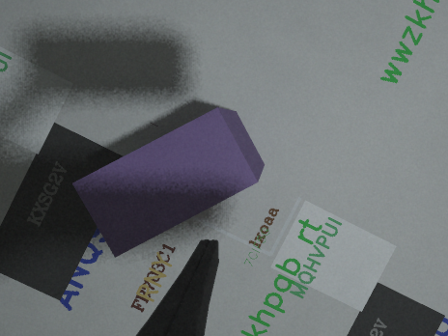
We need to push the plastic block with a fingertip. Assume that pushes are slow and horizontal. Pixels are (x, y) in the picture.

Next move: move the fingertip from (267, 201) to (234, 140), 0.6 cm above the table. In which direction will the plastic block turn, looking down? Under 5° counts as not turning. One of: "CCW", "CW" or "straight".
CCW
